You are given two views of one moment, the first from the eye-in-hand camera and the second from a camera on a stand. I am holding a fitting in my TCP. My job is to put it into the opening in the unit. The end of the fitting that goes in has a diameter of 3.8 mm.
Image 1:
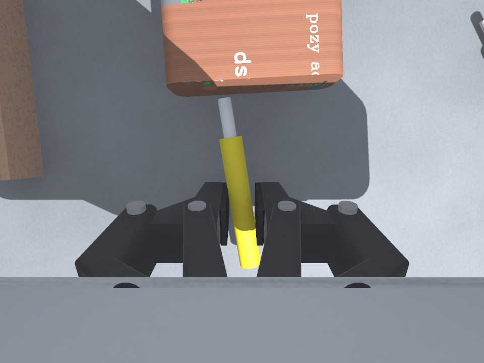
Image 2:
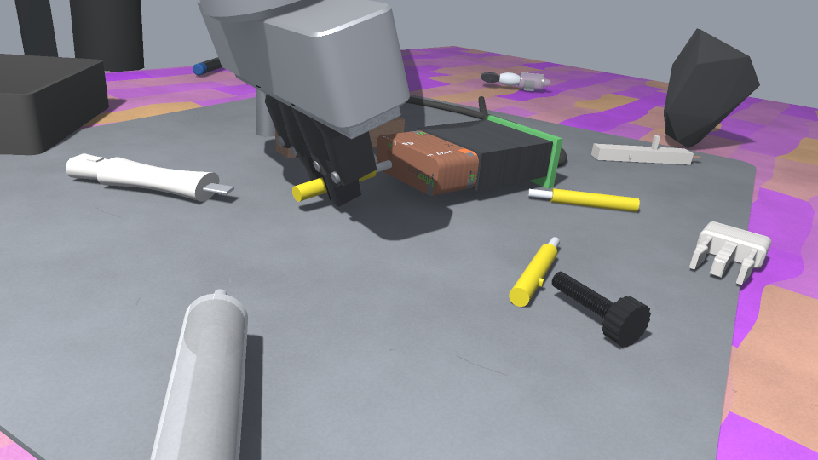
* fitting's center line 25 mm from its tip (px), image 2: (347, 177)
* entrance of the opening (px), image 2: (389, 155)
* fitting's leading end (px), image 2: (389, 164)
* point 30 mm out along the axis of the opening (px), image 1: (216, 194)
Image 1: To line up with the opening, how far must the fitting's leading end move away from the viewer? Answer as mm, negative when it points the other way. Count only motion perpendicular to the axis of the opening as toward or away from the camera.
-3
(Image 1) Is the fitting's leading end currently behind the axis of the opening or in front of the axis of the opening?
behind
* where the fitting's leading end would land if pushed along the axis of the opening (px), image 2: (393, 163)
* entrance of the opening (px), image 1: (209, 88)
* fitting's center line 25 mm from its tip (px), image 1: (237, 182)
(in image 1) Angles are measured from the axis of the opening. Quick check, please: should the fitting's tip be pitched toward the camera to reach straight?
No
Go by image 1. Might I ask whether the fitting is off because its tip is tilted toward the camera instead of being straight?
Yes
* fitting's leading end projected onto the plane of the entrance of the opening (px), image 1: (223, 89)
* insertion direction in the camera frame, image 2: [0.79, -0.19, 0.59]
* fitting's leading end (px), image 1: (224, 98)
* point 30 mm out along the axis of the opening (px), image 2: (335, 162)
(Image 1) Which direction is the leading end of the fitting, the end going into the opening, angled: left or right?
left
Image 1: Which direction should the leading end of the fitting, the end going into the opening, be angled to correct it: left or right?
right
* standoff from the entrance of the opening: 2 mm
